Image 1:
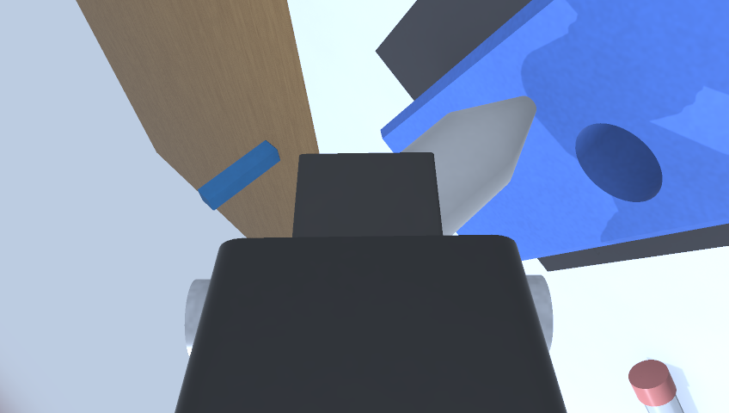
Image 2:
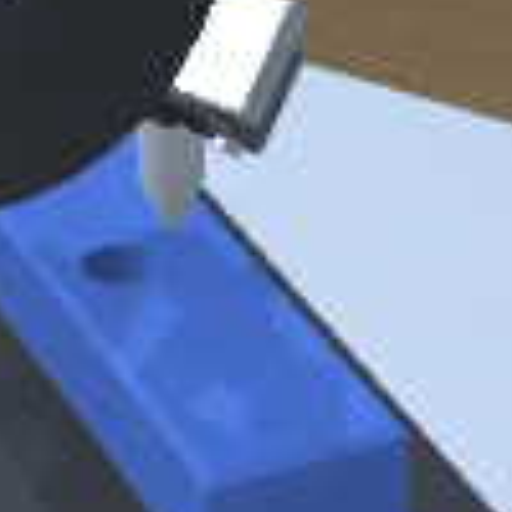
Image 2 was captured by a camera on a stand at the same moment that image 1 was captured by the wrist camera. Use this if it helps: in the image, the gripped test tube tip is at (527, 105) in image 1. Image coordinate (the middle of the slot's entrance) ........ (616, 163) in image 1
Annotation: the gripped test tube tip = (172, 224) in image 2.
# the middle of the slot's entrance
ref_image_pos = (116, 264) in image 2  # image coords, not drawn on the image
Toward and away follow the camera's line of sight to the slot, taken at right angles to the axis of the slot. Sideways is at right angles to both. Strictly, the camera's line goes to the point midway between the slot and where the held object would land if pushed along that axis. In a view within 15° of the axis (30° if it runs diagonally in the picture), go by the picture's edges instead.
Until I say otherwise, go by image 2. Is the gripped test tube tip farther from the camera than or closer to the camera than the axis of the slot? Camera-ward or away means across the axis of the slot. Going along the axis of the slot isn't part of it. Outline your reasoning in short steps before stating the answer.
Image 2: leading end at (172, 224), slot at (116, 264)
Image 1: leading end at (527, 105), slot at (616, 163)
Let g be the gap along the axis, d the offset away from image 2's camera, and s the offset to the right in image 2
s ≈ 8.7 mm
In image 2 it looks 6.0 mm out along the axis: 0.84 g + 0.54 d = 6.0
In image 1 it looks -12.1 mm across the axis (right is positive): -0.66 d - 0.75 s = -12.1
Solving: g = 1.7 mm, d = 8.4 mm
=> farther
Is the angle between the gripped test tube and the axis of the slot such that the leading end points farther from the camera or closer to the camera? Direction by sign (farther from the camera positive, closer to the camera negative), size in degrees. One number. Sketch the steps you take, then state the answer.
Leading end at (172, 224)
10 mm back along its center line: (171, 170)
If it were straight, that would be at (171, 170)
The difference has a component of 0.0 px closer to the camera
At about 3.4 px/mm, that's 0.0 / 3.4 = 0.0 mm
Its rear end leans asin(0.0 / 10) = 0° that way
=> 0
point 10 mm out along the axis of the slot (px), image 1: (564, 216)
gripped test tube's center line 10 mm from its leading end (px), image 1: (472, 153)
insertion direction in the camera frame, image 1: [0.72, -0.60, 0.36]
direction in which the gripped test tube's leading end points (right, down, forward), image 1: [0.72, -0.60, 0.36]
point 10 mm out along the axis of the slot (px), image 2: (115, 209)
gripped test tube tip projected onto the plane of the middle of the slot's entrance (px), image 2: (172, 233)
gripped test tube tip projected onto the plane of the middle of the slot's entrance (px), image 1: (536, 97)
